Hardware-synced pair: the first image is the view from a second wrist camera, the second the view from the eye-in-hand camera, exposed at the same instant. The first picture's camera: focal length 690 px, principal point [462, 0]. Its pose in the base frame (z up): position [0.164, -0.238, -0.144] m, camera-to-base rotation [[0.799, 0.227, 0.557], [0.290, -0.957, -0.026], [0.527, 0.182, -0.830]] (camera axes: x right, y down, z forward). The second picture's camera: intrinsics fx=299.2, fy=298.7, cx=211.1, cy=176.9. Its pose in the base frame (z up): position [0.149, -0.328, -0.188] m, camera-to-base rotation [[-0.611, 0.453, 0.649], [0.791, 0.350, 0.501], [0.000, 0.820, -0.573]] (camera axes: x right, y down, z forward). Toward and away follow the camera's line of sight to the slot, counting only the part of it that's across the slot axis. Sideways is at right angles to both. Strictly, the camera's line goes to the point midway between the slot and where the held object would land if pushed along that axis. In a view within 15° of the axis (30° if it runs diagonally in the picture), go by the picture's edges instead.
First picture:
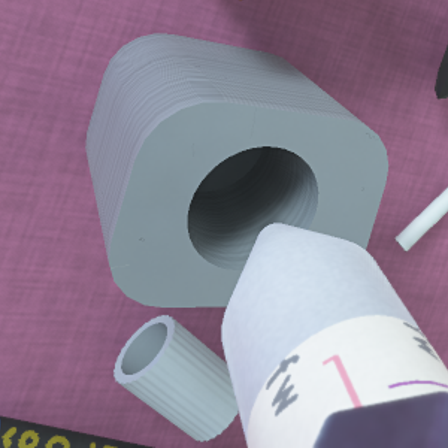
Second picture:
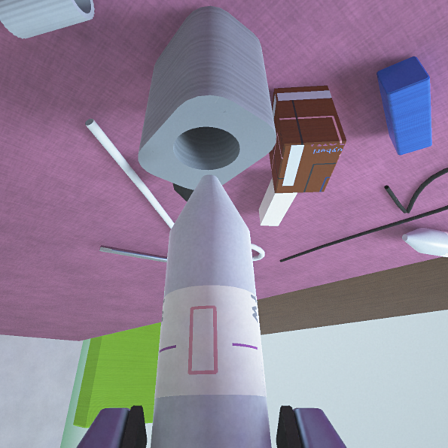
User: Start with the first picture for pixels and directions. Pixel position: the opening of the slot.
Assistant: [256, 208]
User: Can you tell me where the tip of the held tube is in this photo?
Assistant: [274, 239]
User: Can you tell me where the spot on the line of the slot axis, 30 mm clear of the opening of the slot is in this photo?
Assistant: [320, 309]
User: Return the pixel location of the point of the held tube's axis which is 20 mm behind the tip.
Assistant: [309, 319]
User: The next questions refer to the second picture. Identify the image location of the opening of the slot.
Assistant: [206, 150]
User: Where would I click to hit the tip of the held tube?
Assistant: [209, 180]
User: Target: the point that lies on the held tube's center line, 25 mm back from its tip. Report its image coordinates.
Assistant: [209, 259]
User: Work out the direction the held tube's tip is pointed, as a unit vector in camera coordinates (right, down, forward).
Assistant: [-0.01, -0.77, 0.64]
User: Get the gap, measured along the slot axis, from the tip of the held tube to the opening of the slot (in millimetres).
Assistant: 12 mm
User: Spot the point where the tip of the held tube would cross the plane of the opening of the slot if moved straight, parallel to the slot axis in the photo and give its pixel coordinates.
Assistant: [209, 149]
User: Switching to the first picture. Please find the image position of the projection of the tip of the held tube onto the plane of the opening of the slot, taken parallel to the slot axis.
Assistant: [252, 205]
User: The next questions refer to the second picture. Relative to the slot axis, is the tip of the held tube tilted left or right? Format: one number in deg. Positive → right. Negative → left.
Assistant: -1
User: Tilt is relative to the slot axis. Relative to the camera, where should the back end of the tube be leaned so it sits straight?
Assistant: Away from the camera
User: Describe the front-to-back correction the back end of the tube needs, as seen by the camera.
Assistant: Leaning away from the camera
